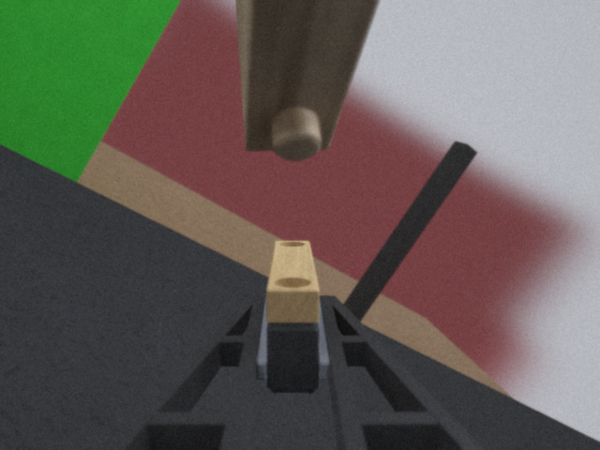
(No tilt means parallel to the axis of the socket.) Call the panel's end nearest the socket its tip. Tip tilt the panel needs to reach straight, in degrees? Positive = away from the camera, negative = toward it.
+32°

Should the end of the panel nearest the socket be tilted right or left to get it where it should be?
left

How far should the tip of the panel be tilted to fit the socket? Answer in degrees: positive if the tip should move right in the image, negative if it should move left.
-6°

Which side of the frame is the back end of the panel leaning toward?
Left

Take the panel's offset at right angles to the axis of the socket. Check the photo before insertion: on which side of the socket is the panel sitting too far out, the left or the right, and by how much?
The right, 4.6 mm

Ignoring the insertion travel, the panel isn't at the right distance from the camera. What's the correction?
Move it farther from the camera.
